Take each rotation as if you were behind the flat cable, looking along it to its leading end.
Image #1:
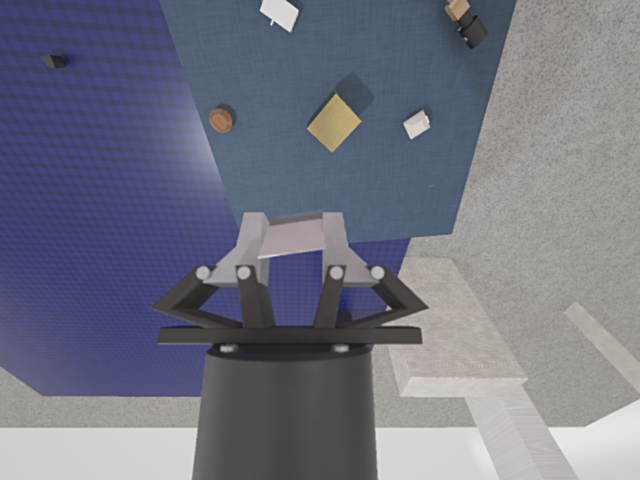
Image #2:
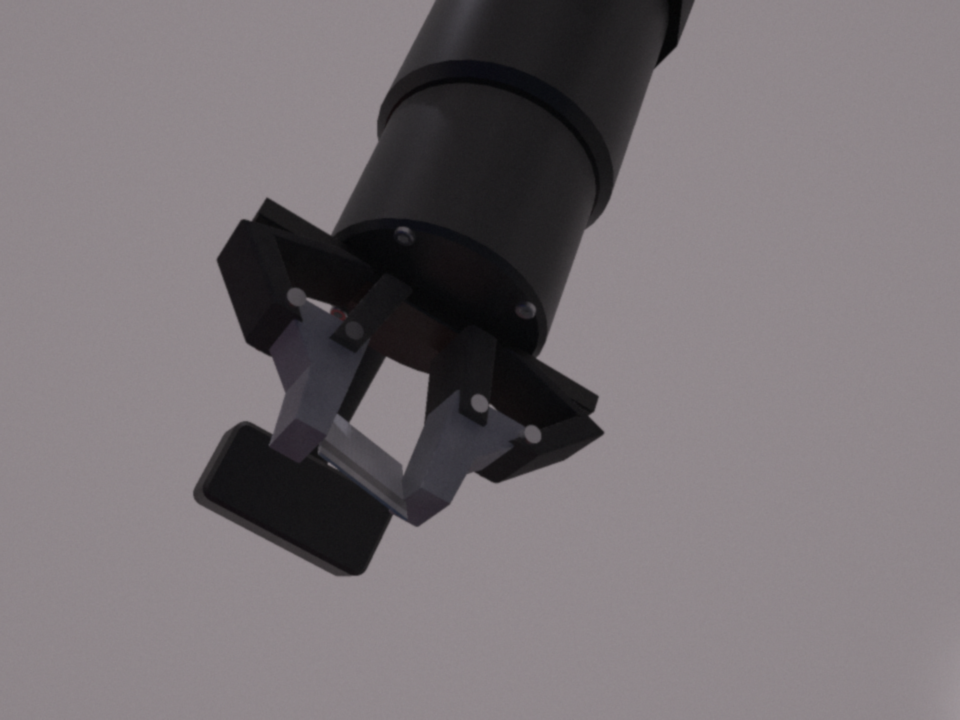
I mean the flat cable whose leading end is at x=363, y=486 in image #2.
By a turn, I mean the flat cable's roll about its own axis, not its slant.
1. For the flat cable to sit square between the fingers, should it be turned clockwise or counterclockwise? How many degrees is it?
clockwise, 9°
